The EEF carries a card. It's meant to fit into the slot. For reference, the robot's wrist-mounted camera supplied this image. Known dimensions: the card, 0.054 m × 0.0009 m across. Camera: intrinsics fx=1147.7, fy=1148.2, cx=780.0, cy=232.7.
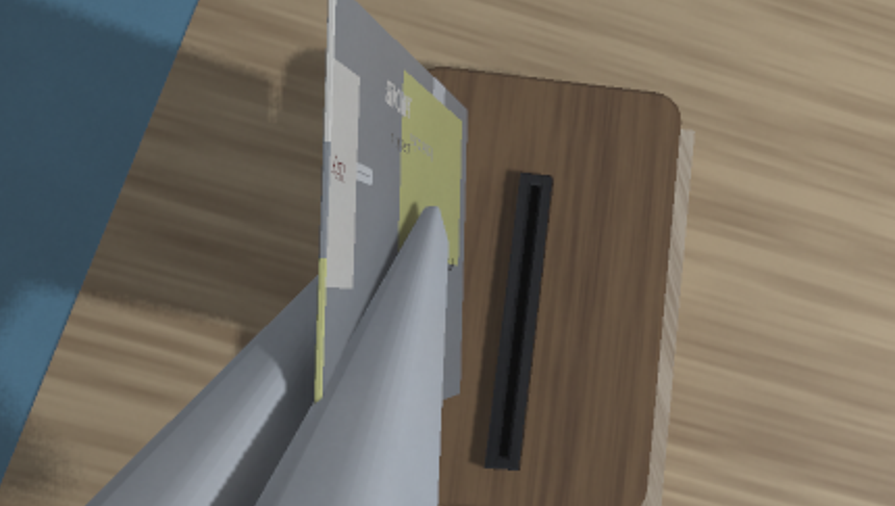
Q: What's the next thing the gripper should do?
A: Swing the card's upper end 4.4 degrees right and 7.9 degrees toward the top of the picture, pivoting on its tip. Twist it 4.6 degrees clockwise, as seen from its upper end. Move the card 10.7 mm right and 11.0 mm toward the bottom of the picture. Then push it straight in.
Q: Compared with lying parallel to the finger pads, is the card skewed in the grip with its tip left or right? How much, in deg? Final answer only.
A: left, 7.2 degrees
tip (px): [461, 250]
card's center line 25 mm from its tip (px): [434, 242]
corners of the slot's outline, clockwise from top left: [530, 187], [539, 188], [507, 453], [498, 452]
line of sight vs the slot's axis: 8.2 degrees
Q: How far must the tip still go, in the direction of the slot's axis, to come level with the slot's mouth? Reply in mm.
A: Can't tell exactly from nearly end-on: roughly 0 to 23 mm. A look from the side would help.
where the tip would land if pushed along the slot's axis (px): [467, 261]
